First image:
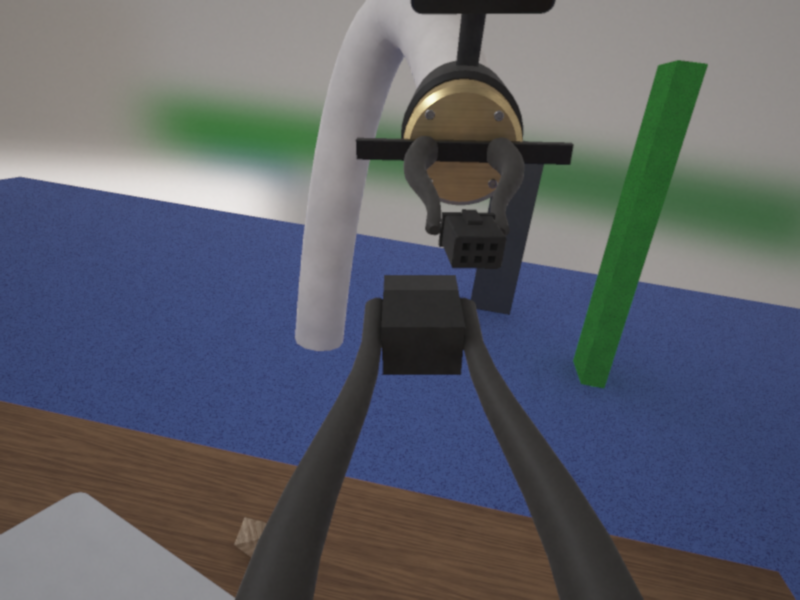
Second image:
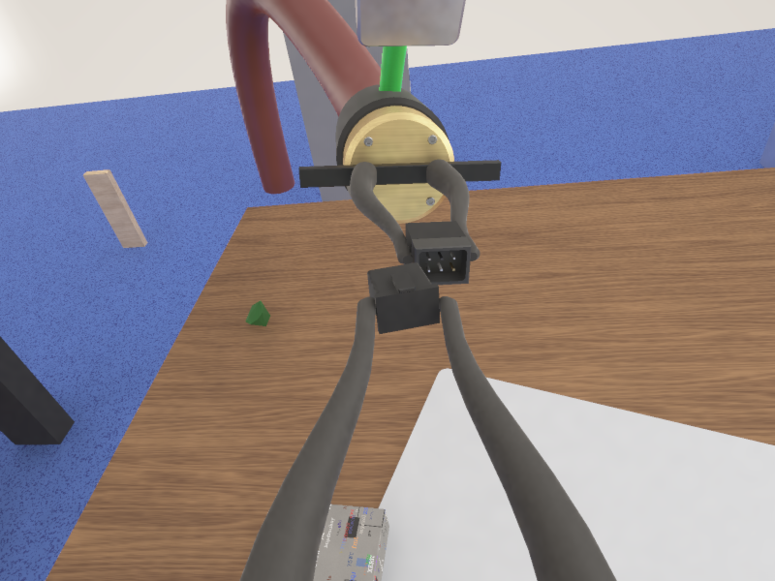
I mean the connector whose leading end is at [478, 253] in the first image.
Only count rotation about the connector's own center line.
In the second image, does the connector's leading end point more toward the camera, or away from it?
Away
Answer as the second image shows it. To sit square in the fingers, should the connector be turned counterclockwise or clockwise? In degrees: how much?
Clockwise, 4°
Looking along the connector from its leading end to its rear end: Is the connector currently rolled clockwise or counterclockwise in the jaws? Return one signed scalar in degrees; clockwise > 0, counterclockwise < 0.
4
